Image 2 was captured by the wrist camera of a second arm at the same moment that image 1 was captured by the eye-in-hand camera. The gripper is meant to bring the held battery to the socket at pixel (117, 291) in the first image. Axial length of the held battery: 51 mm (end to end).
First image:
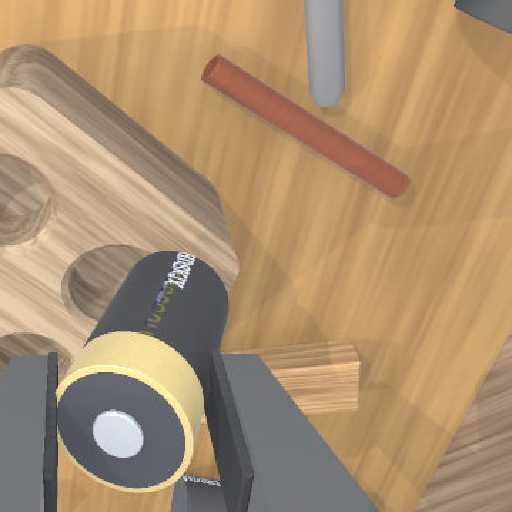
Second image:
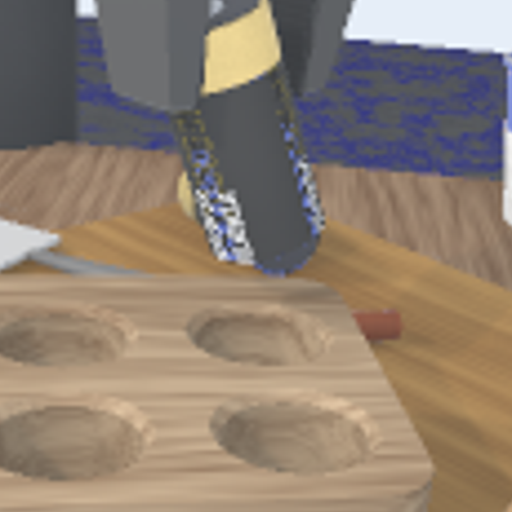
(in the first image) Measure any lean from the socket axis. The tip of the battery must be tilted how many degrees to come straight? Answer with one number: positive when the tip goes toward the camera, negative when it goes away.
+12°

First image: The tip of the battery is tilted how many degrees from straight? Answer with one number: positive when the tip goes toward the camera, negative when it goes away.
-12°

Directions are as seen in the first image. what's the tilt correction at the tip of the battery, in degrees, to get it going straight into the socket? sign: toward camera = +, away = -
+12°

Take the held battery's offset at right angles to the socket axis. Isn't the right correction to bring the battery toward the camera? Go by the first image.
No

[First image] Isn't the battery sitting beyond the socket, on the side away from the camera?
No

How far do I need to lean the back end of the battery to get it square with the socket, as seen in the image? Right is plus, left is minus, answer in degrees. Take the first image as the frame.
16°

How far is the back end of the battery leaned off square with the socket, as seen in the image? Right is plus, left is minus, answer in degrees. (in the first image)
-16°

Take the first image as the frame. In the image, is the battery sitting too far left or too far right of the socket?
Right
